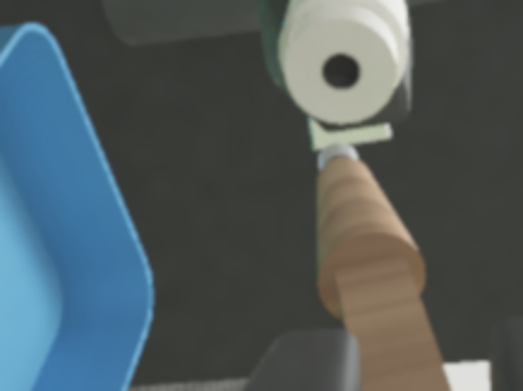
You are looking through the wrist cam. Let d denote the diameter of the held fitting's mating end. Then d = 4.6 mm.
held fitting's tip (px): (337, 158)
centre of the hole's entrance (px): (341, 71)
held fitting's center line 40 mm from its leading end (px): (394, 356)
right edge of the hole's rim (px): (361, 73)
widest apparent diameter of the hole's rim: 40 px
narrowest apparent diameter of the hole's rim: 37 px
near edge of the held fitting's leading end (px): (338, 141)
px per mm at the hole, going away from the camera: 7.2
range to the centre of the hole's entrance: 13.8 cm
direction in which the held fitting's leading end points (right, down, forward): [-0.21, -0.38, 0.90]
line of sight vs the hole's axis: 21°
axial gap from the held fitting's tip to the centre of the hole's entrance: 12 mm
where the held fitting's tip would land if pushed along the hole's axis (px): (340, 120)
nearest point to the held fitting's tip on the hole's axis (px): (337, 106)
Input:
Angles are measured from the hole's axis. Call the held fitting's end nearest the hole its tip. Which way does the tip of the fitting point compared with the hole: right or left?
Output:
Left
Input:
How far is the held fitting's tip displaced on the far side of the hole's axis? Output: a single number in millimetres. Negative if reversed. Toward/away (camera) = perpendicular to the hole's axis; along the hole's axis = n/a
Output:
7
